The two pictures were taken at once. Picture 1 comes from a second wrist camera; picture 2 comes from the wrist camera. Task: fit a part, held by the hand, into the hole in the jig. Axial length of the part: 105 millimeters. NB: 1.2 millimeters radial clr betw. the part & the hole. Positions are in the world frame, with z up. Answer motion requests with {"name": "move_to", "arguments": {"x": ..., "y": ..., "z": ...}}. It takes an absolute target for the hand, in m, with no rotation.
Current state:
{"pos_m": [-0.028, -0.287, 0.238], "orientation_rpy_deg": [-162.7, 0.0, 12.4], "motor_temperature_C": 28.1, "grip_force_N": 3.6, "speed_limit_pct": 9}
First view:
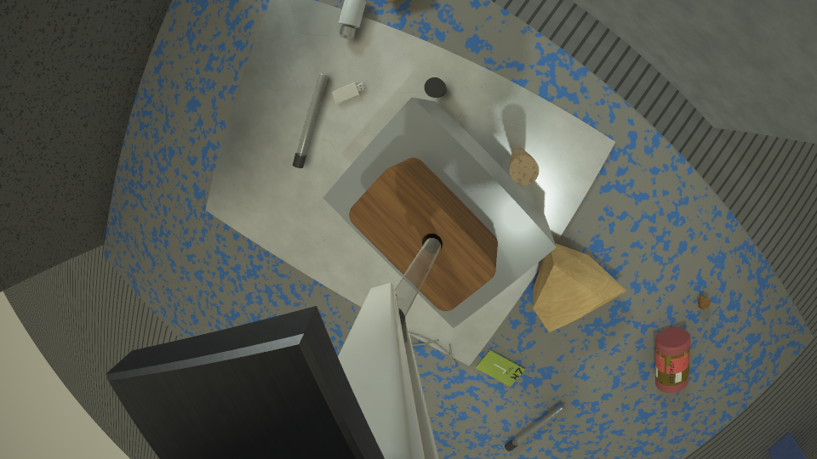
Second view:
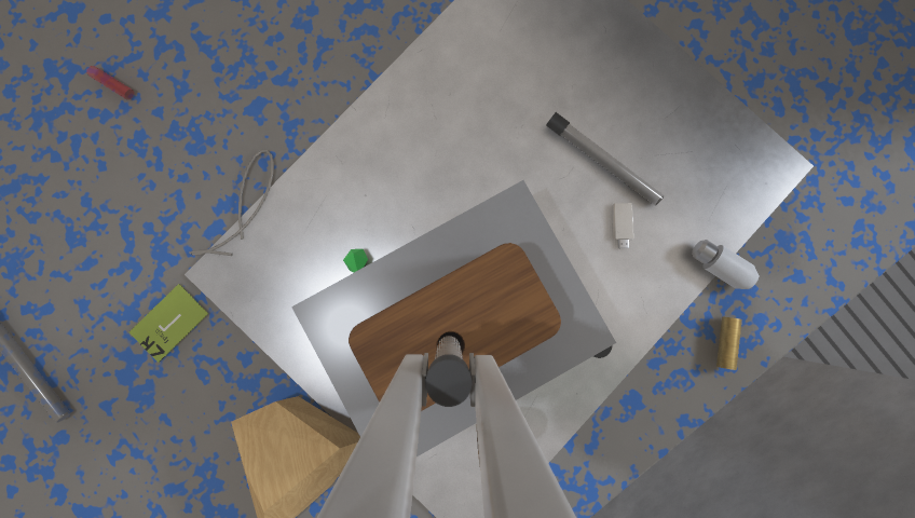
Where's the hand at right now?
[-0.028, -0.287, 0.238]
